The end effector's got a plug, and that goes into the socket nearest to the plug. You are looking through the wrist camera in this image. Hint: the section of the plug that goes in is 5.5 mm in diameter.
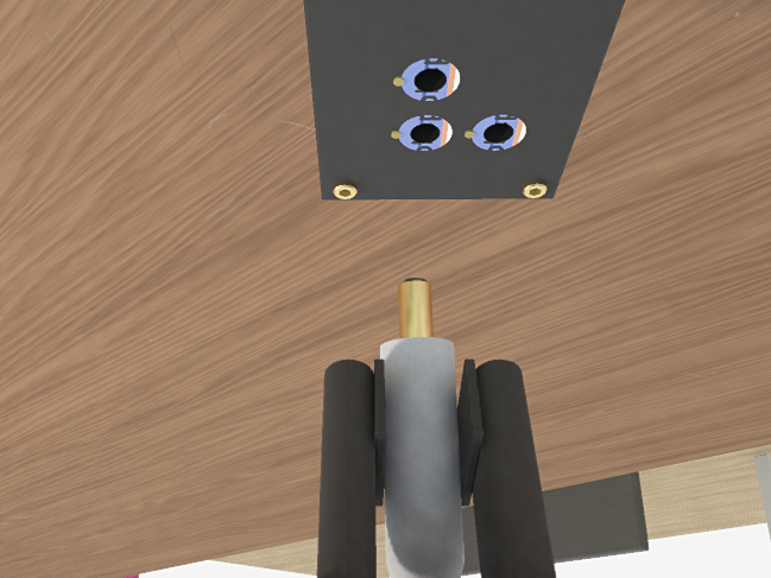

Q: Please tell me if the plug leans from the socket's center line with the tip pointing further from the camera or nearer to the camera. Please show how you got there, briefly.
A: If it were straight, the plug would be seen about 61° from end-on
It's seen about 71° from end-on
Its back end leans 71 - 61 = 10° further from the camera, so its tip points nearer to the camera
Answer: Nearer

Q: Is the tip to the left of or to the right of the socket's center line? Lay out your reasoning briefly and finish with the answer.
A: Tip at [414, 281], socket at [430, 80]
Gap along the axis ≈ 42.2 mm
Pushed straight in, it lands at [408, 81]
Its miss has a component of 22.0 px to the left
Scale that way ≈ 5.45 px/mm
Offset = 22.0 / 5.45 = 4.0 mm
Answer: Left
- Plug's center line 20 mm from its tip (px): [419, 401]
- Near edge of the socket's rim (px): [430, 68]
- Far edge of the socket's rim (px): [430, 91]
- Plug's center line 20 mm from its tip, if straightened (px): [417, 394]
